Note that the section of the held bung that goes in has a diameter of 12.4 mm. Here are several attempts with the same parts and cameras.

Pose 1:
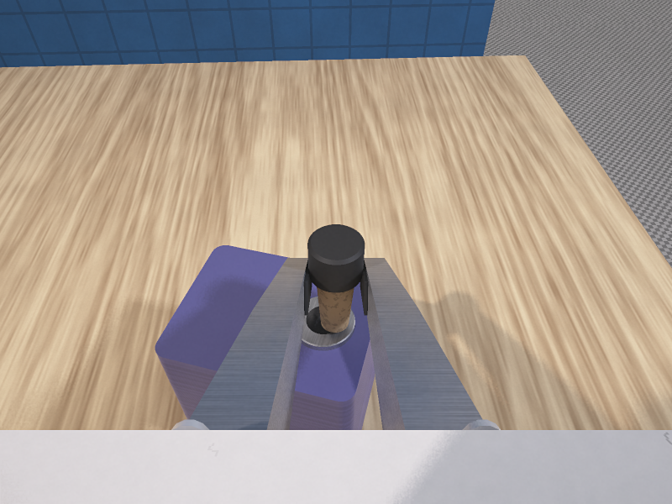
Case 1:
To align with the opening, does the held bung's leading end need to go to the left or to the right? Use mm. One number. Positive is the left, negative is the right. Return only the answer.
4

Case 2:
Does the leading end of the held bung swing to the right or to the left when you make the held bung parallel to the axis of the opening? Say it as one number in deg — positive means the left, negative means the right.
-1

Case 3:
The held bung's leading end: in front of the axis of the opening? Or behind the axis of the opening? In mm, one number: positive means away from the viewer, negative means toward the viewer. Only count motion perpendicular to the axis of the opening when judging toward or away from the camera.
-2

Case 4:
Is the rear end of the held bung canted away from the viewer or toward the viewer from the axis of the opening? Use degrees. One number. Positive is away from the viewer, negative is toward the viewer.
0
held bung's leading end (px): (334, 320)
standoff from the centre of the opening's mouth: 2 mm

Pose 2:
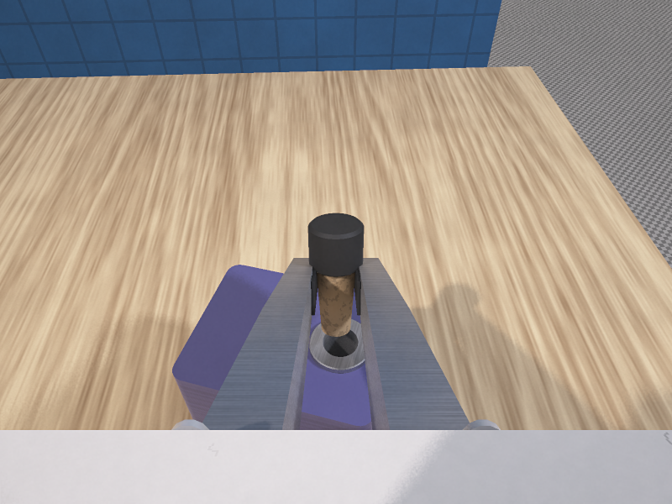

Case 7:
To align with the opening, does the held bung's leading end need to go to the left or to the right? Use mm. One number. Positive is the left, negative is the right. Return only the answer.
-2

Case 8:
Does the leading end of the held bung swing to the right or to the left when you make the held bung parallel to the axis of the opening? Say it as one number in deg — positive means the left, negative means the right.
0

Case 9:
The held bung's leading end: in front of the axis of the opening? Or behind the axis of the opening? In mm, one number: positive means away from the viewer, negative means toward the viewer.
-1

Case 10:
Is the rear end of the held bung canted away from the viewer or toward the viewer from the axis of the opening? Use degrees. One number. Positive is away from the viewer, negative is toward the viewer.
17
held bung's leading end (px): (335, 327)
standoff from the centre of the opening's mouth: 11 mm

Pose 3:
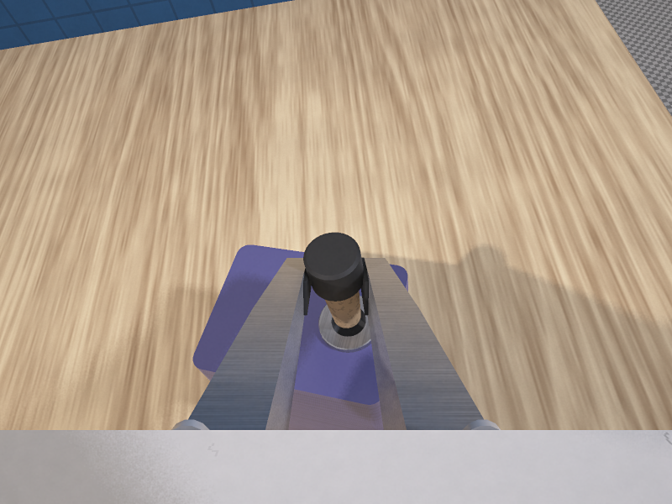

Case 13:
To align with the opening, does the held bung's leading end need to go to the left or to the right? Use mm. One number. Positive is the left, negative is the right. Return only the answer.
0

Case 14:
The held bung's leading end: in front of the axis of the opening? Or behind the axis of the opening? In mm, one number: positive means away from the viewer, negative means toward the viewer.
0

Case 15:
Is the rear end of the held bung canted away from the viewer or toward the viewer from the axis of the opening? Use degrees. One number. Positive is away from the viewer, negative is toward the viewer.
0
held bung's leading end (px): (347, 315)
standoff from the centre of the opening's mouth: 5 mm
